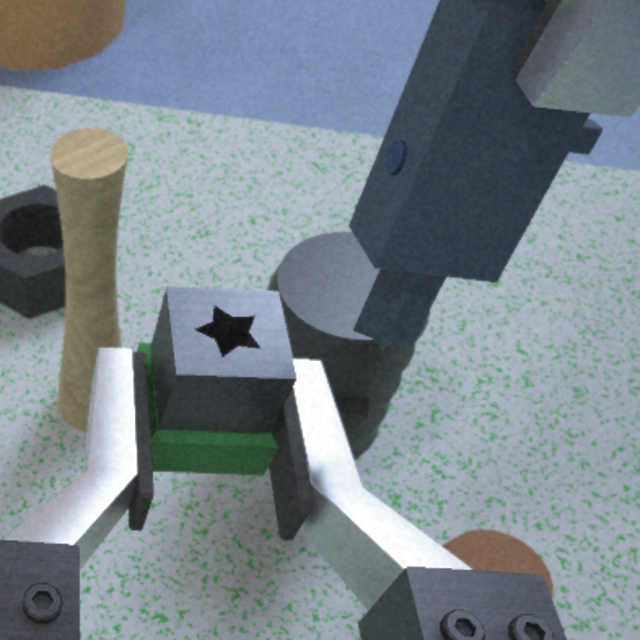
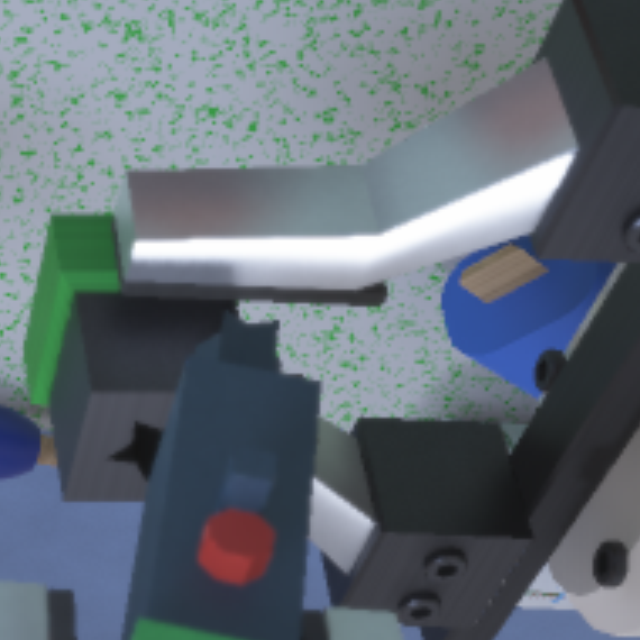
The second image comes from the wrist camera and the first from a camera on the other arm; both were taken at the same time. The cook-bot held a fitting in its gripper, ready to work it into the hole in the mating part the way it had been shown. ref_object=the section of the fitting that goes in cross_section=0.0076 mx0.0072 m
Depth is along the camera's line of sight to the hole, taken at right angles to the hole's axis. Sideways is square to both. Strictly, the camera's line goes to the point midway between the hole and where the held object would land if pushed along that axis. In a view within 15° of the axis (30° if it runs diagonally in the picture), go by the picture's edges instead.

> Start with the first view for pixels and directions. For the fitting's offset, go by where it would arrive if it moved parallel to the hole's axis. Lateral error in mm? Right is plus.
18.1 mm

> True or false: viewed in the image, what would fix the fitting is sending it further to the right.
False

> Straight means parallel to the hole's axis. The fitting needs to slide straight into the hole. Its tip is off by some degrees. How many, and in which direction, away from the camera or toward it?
16 degrees, toward the camera.
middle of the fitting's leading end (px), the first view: [381, 334]
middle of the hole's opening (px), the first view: [229, 331]
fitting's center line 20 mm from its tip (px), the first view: [446, 197]
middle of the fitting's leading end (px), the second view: [242, 342]
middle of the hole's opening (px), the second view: [156, 448]
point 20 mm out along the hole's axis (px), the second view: [188, 613]
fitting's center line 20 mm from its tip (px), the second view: [222, 499]
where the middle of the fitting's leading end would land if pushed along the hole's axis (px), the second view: [234, 308]
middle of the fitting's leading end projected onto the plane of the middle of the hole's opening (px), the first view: [369, 353]
